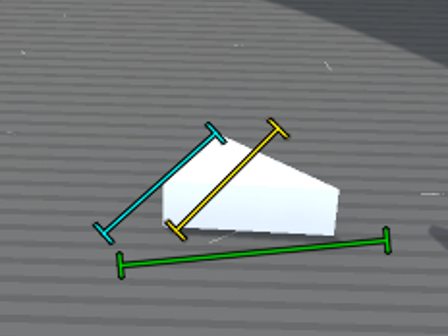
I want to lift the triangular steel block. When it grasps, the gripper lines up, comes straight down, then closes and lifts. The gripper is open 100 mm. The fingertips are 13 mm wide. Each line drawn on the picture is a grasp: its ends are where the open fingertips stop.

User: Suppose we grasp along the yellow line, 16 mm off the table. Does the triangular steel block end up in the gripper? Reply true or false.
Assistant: true
